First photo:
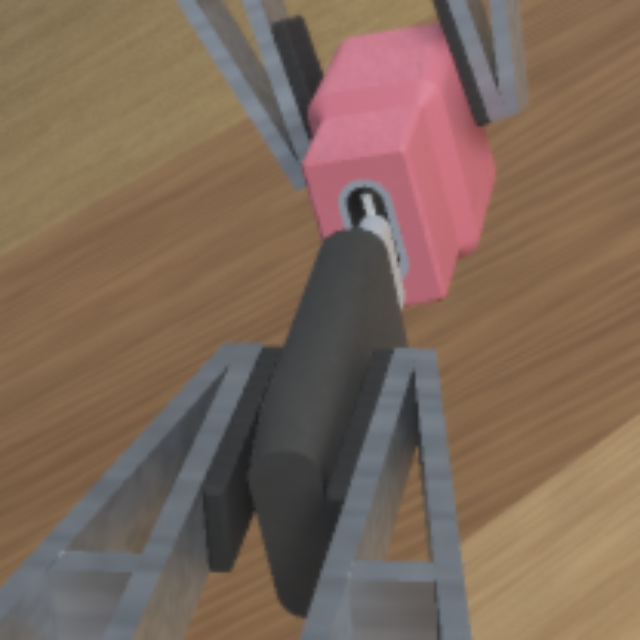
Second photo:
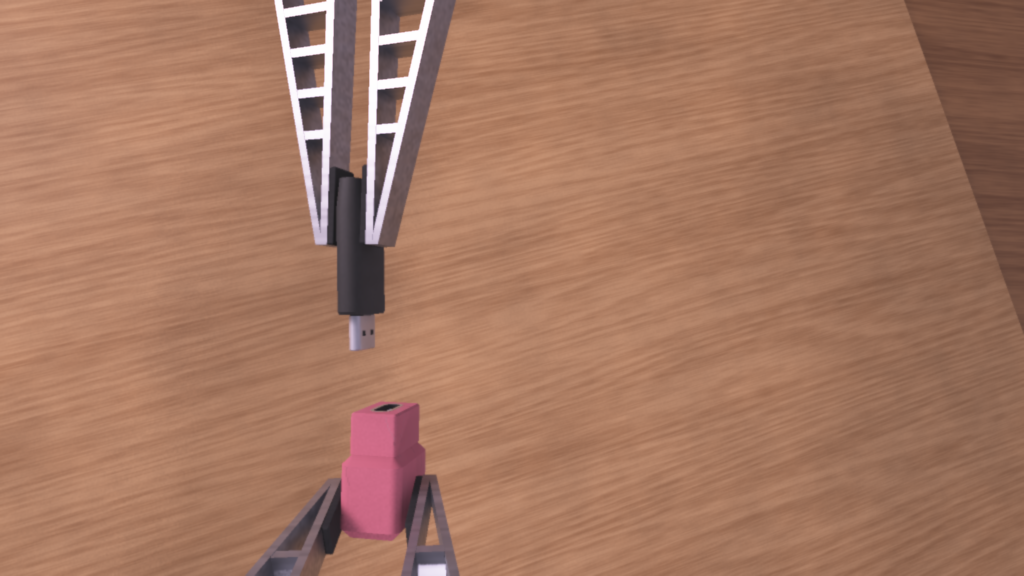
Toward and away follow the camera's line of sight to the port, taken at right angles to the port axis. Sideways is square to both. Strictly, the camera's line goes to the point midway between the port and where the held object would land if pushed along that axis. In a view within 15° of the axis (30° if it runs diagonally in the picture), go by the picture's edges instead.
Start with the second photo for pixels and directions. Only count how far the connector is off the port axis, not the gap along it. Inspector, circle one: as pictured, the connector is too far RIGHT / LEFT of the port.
Left
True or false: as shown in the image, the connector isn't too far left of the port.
False
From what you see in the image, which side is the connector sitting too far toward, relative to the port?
The left
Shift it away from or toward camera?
Away
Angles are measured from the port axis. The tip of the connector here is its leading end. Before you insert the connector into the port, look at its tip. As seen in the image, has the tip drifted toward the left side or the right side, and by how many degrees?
The right side, 2 degrees
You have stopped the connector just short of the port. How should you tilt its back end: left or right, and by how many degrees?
Right, 2°
